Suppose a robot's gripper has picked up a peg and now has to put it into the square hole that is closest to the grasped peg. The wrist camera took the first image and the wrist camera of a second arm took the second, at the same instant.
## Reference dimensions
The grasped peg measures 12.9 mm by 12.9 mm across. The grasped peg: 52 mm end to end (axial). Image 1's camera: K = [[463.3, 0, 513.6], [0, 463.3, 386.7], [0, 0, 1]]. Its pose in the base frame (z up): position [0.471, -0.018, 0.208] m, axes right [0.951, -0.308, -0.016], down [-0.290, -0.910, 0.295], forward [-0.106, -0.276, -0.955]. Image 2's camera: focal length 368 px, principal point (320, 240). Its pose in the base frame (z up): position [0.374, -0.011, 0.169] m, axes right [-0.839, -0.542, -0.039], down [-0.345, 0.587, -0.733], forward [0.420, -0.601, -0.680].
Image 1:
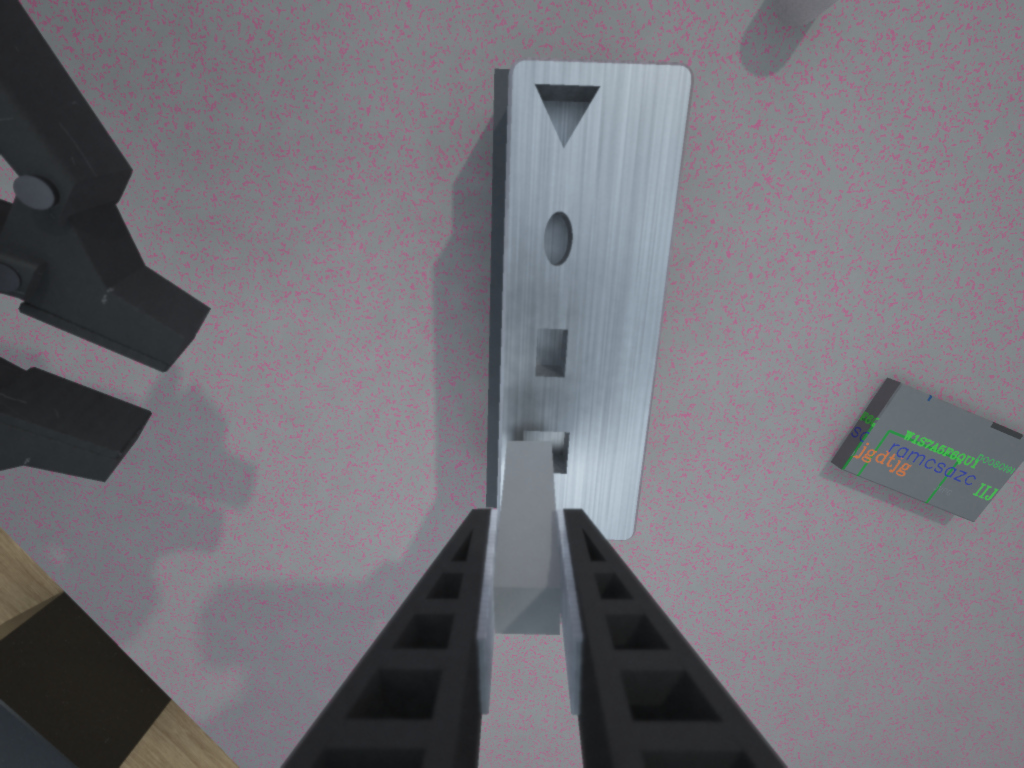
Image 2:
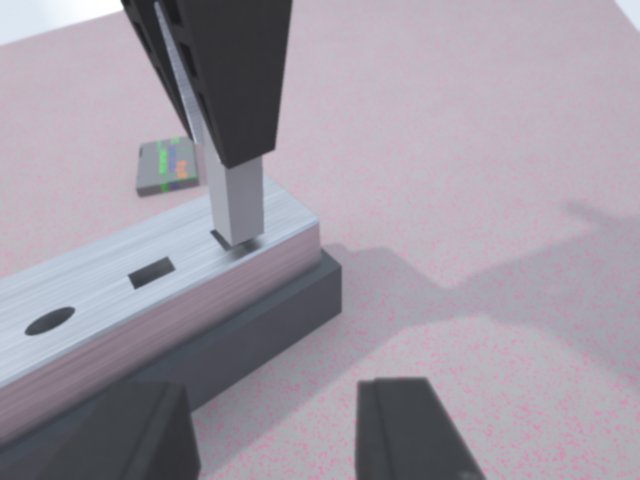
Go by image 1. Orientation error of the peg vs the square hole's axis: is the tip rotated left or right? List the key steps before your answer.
Tip at (529, 459)
50 mm back along its center line: (527, 601)
If it were straight, that would be at (533, 575)
The difference has a component of 8.0 px left
At about 5.12 px/mm, that's 8.0 / 5.12 = 1.6 mm
Its rear end leans asin(1.6 / 50) = 2° that way, so its tip points right
=> Right

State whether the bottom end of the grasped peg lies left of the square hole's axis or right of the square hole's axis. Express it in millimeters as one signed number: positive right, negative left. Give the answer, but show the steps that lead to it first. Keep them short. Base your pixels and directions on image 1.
Tip at (529, 459), square hole at (545, 452)
Gap along the axis ≈ 4.7 mm
Pushed straight in, it lands at (529, 452)
Its miss has a component of 16.5 px left
Scale that way ≈ 3.28 px/mm
Offset = 16.5 / 3.28 = 5.0 mm
=> -5.0

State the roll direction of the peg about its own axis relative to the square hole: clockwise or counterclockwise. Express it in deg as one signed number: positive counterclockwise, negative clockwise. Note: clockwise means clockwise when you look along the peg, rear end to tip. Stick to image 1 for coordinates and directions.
+3

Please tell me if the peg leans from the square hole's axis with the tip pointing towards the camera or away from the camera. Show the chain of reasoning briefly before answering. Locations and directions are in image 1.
If it were straight, the peg would be seen about 26° from end-on
It's seen about 34° from end-on
Its rear end leans 34 - 26 = 8° away from the camera, so its tip points towards the camera
=> Towards
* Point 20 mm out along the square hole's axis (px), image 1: (549, 485)
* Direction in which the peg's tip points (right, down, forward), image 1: [0.04, -0.42, 0.91]
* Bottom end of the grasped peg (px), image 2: (239, 230)
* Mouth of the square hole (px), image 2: (234, 233)
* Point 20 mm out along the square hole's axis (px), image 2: (222, 188)
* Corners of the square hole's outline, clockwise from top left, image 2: (209, 231), (241, 216), (259, 234), (225, 251)
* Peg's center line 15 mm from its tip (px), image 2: (236, 194)
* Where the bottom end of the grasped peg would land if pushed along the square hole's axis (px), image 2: (241, 239)

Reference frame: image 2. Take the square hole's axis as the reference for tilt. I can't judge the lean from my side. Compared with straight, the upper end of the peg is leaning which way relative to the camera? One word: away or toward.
away

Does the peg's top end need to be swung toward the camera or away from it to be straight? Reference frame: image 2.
The top end needs to be swung toward the camera.
